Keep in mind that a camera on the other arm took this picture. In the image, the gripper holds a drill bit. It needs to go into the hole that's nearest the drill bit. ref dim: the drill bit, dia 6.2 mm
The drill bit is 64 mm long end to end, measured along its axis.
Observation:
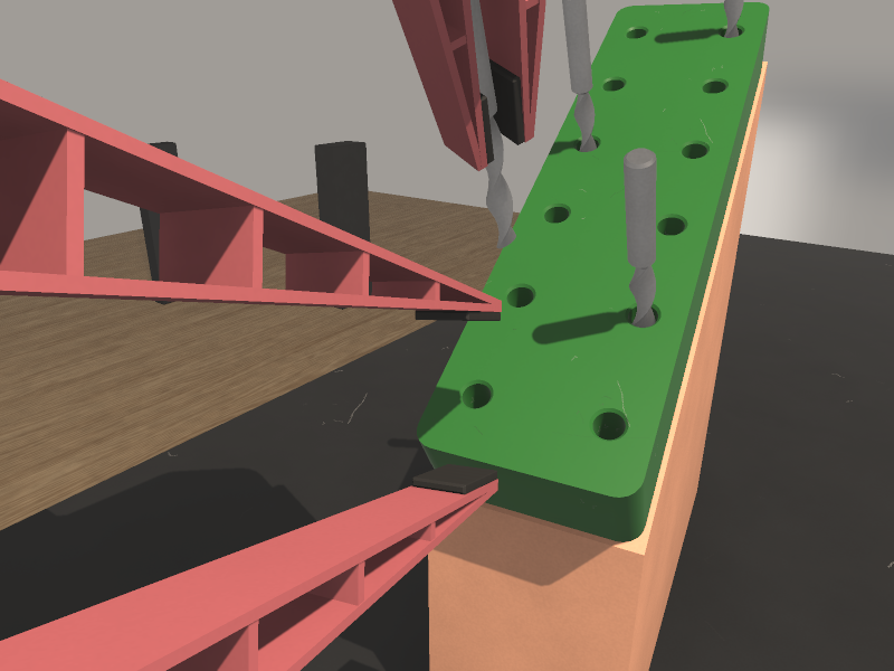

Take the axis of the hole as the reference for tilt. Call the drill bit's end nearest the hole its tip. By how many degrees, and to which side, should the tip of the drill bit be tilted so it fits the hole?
2° to the right
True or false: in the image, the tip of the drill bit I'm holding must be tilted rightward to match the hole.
True
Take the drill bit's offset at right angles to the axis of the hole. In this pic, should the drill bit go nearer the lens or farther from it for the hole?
Farther
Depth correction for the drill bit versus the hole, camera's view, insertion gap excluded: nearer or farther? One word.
farther
